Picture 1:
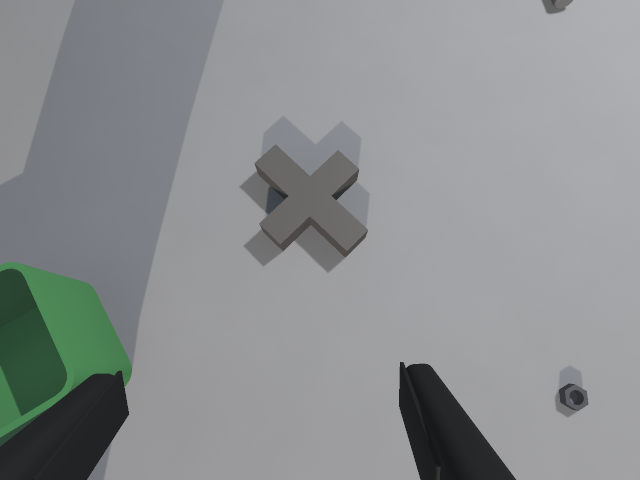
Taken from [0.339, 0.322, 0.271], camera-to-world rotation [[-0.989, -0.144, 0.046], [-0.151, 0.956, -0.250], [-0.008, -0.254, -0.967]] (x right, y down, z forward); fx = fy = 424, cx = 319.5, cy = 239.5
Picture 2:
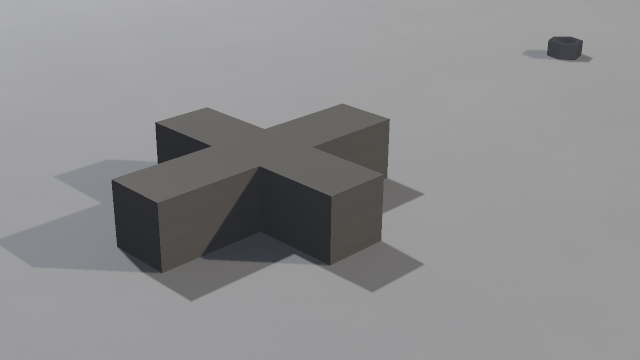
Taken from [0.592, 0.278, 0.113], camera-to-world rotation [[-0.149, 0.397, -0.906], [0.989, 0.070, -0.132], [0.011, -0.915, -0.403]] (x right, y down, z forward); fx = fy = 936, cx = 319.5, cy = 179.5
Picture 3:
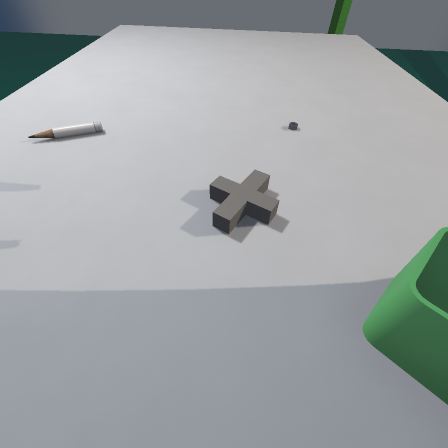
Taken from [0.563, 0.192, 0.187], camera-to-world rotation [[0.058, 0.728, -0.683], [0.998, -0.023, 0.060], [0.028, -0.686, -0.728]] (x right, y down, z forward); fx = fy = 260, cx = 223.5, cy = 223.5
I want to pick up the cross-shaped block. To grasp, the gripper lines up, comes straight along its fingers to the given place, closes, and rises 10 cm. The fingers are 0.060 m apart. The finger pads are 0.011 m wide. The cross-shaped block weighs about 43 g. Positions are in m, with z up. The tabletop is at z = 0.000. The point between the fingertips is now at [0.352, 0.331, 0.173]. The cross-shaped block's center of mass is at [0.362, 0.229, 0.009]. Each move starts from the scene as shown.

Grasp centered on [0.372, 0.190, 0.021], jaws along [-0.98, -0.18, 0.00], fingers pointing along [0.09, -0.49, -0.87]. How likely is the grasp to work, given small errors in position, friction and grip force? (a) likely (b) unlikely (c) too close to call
b

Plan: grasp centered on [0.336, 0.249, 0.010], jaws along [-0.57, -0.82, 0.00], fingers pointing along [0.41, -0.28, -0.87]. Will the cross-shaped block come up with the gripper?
Yes.

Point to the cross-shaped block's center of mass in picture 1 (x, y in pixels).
[310, 200]

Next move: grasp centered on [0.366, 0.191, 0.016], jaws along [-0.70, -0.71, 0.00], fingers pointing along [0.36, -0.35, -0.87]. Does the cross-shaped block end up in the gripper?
No

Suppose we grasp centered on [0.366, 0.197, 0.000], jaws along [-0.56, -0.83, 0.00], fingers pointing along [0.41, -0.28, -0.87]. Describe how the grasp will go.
A finger hits the cross-shaped block on the way in.

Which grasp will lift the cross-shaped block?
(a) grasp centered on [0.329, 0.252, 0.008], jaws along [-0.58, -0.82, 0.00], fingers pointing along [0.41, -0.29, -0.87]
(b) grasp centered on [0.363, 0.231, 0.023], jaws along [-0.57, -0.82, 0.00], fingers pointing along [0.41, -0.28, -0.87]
(a)

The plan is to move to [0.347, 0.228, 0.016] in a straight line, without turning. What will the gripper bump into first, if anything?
The cross-shaped block

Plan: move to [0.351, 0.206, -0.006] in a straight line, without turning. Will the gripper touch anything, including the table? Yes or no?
Yes

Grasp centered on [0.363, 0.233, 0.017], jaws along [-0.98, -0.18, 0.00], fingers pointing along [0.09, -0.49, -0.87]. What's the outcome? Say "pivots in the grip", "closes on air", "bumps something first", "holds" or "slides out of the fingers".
slides out of the fingers

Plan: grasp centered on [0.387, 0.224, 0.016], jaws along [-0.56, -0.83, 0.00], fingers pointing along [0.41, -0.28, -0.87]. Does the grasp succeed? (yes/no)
yes
